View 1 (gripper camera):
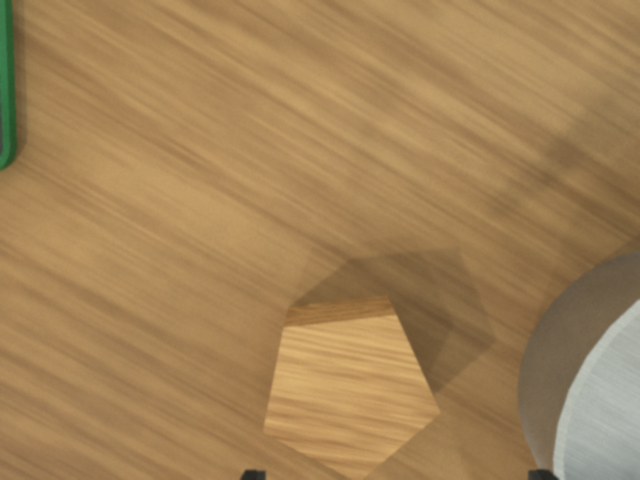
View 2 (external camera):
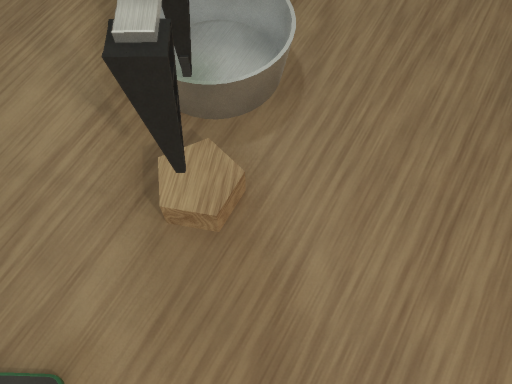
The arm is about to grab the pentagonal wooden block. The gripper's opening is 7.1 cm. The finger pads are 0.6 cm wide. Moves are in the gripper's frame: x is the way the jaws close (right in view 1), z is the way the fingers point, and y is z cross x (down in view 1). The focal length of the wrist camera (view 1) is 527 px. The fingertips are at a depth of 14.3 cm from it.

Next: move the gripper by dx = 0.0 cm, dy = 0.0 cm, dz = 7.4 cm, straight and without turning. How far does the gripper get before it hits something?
About 5.9 cm

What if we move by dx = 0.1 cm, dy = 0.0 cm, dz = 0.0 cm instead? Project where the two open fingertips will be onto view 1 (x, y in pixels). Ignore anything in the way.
(270, 479) and (531, 479)

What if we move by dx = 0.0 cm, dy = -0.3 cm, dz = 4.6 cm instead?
(279, 397) and (477, 397)
